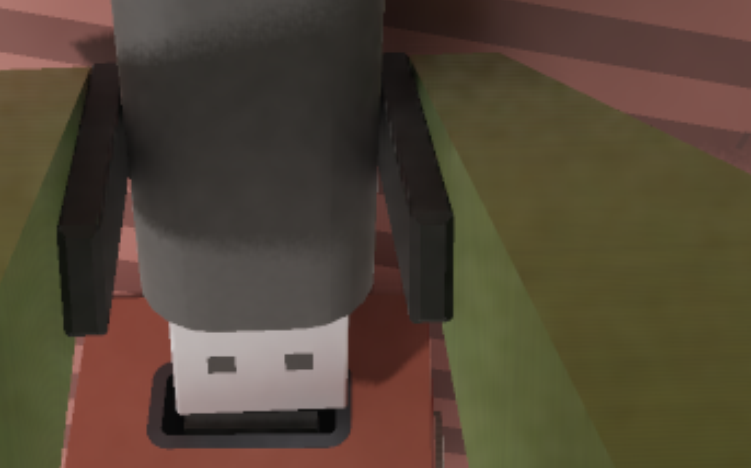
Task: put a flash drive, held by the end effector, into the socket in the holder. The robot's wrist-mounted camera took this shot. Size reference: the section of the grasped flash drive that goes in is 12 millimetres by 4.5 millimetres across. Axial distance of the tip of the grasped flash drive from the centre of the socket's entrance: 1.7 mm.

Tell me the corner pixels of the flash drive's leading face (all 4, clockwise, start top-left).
(177, 363), (343, 357), (347, 409), (176, 416)
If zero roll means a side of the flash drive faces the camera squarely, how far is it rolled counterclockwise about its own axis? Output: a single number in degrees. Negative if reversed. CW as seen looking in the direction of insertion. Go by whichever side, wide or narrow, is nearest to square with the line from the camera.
0
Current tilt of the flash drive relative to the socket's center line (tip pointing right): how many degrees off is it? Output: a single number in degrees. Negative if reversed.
-6
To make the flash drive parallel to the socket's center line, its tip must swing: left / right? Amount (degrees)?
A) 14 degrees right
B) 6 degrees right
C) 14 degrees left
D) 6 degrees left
B
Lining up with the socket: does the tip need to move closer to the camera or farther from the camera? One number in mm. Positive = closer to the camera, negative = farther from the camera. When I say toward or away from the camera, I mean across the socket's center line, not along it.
0.1
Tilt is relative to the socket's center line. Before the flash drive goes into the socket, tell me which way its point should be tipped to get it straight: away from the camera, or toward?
Away
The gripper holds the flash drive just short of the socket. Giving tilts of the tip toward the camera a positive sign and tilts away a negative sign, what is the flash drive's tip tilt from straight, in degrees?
+4°
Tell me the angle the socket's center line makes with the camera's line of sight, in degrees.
31
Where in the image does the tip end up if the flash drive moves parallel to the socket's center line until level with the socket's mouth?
(263, 398)
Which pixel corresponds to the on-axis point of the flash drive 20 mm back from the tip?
(254, 195)
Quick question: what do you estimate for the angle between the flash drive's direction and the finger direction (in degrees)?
69
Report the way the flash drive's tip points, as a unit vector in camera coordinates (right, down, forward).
[0.01, 0.77, 0.64]
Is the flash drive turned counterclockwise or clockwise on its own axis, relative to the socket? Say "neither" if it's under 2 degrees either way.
counterclockwise
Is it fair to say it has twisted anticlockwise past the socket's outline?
Yes
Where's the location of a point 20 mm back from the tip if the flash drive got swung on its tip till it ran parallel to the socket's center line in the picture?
(228, 216)
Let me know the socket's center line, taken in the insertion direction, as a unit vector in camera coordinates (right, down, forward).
[0.10, 0.71, 0.70]
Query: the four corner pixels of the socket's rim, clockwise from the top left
(167, 373), (337, 371), (336, 434), (160, 435)
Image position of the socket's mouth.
(250, 403)
